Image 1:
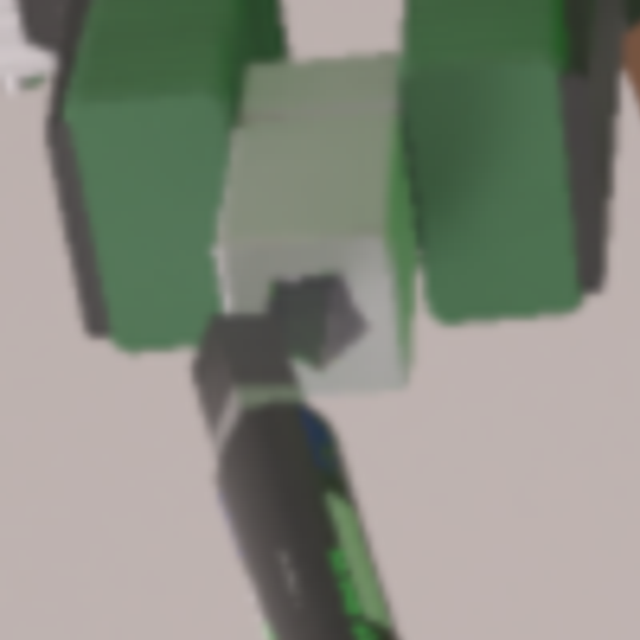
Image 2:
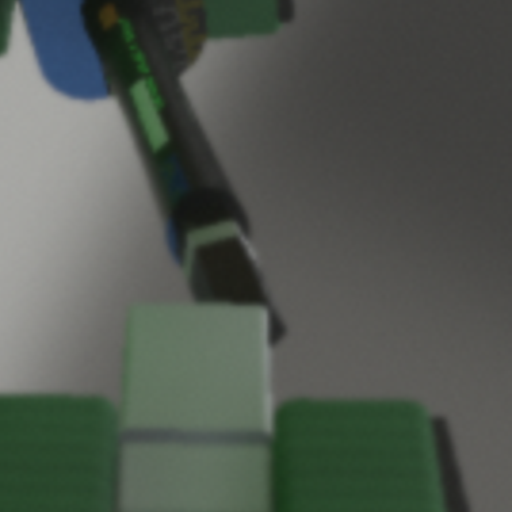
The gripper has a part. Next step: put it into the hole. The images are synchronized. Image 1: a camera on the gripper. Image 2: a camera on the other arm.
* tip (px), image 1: [240, 350]
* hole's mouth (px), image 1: [313, 319]
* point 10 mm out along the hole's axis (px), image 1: [304, 408]
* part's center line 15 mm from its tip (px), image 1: [282, 479]
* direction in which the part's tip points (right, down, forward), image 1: [-0.21, -0.60, 0.77]
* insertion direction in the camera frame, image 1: [0.01, -0.64, 0.77]
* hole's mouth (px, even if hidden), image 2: [196, 361]
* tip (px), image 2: [249, 332]
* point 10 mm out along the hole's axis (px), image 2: [197, 287]
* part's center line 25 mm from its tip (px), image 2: [181, 168]
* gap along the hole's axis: 3.4 mm
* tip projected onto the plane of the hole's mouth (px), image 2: [250, 358]
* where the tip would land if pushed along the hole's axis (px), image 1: [245, 321]

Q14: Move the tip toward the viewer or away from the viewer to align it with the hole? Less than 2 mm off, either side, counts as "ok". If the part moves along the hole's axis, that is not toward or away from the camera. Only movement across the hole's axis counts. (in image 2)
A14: ok

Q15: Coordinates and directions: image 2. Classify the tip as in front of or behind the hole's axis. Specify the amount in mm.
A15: in front, 0.2 mm

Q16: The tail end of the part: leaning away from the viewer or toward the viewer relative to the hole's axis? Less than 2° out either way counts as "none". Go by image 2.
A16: none

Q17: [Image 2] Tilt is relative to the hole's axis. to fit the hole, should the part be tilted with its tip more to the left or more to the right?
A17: left

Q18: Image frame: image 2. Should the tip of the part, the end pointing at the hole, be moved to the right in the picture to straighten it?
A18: No

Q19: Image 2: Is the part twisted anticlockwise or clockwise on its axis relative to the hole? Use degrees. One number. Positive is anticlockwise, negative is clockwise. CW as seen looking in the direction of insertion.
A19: -12

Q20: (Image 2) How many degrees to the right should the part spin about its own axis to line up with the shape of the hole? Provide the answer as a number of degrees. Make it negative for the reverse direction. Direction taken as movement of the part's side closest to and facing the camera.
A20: 12

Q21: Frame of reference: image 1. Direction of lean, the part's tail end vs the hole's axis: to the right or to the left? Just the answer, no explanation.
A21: right

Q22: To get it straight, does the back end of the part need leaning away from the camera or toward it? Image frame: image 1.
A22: Away from the camera
